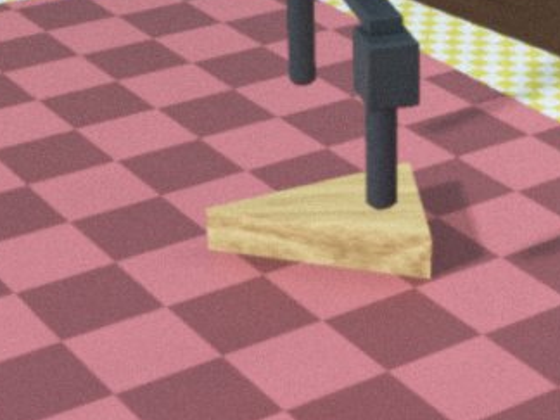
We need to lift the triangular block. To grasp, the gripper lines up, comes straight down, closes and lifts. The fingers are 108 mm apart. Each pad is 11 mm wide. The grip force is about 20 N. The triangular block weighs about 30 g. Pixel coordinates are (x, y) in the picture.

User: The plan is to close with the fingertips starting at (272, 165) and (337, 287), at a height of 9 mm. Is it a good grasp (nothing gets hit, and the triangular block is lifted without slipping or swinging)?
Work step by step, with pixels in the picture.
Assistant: Way in: clear.
The fingers overlap it by 8 mm from their tips.
Width at the pads: 31 mm
Once gripped, the pads press on it about 20° from head-on.
Weight: about 30 g
Center of mass: (349, 221), 18 mm horizontally from the middle of where it's gripped
The pads can hold that.
Answer: Yes
